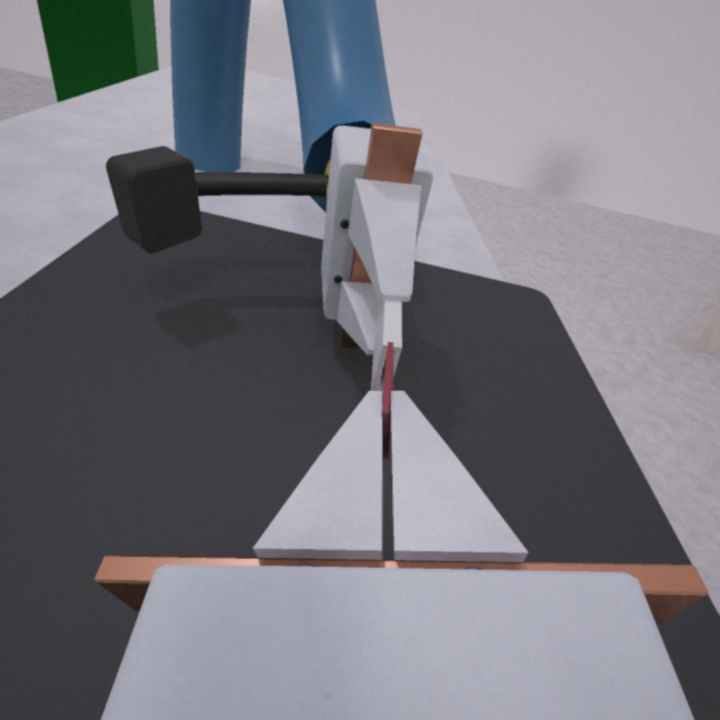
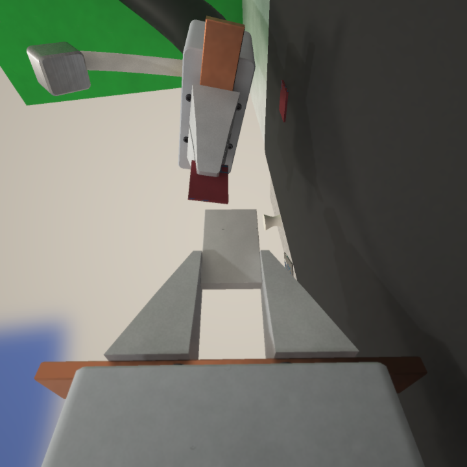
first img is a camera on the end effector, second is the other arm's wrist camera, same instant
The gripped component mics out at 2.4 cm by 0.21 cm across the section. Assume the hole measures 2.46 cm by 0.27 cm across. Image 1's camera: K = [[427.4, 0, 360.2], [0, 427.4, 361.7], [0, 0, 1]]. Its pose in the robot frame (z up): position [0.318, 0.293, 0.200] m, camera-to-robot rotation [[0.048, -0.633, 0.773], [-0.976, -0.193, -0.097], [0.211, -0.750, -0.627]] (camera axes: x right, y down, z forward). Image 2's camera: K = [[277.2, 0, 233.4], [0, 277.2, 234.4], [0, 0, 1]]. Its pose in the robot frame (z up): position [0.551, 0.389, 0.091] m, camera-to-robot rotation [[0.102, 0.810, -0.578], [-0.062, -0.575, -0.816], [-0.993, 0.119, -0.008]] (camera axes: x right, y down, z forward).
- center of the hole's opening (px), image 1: (385, 372)
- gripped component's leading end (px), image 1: (390, 366)
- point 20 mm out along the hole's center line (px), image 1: (384, 411)
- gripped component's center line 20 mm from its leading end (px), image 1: (387, 407)
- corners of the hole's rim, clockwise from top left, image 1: (387, 350), (394, 351), (383, 392), (377, 392)
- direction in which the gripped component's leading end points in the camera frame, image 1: [0.10, -0.69, 0.72]
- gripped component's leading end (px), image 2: (208, 201)
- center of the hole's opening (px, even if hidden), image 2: (230, 213)
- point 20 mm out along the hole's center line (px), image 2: (230, 188)
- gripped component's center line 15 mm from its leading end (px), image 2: (209, 182)
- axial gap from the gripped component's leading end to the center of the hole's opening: 9.4 mm
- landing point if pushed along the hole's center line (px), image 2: (207, 213)
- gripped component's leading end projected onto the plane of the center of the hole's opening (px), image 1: (391, 348)

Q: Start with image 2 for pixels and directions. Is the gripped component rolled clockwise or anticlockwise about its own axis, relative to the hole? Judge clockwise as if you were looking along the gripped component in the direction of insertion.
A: anticlockwise

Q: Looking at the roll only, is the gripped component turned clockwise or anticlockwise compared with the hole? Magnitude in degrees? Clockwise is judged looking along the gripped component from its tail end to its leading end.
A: 11° anticlockwise

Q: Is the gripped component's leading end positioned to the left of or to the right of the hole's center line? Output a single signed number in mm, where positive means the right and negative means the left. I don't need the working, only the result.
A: -13.2

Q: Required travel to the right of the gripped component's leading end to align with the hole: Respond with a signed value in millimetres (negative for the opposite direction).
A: 13.2

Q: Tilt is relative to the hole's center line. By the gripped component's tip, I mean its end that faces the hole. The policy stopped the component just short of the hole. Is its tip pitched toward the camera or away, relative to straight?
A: Its tip is pitched away from the camera.

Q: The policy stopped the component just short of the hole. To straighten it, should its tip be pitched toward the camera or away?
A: Its tip should be pitched toward the camera.
